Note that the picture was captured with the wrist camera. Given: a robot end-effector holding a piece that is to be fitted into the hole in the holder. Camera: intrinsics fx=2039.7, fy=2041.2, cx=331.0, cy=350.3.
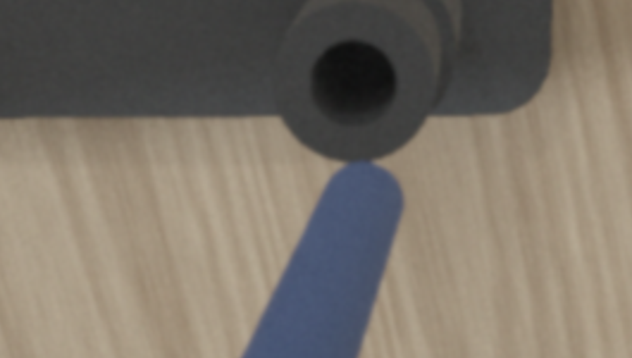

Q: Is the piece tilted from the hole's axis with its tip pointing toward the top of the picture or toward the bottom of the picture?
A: Down
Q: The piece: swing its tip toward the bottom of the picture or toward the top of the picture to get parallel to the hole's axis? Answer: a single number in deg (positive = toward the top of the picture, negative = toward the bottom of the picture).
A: 2
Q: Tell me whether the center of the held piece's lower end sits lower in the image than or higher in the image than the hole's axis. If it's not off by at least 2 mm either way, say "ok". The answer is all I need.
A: Lower
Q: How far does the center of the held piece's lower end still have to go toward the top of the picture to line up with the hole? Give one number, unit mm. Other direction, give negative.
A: 11.9
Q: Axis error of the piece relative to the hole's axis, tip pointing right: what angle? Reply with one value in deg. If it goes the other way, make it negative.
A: 1
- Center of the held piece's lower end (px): x=363, y=202
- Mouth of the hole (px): x=353, y=83
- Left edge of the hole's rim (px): x=309, y=82
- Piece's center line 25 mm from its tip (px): x=342, y=255
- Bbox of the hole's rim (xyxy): [309, 39, 397, 126]
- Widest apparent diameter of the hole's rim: 88 px
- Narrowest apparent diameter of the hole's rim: 86 px
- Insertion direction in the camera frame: [0.08, -0.32, 0.95]
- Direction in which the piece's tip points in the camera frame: [0.10, -0.29, 0.95]
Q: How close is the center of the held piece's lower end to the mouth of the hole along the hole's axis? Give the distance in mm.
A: Can't tell exactly when looking along the axis: about 0 to 19 mm. A look from the side would help.
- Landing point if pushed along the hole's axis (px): x=368, y=183
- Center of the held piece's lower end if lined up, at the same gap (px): x=347, y=99
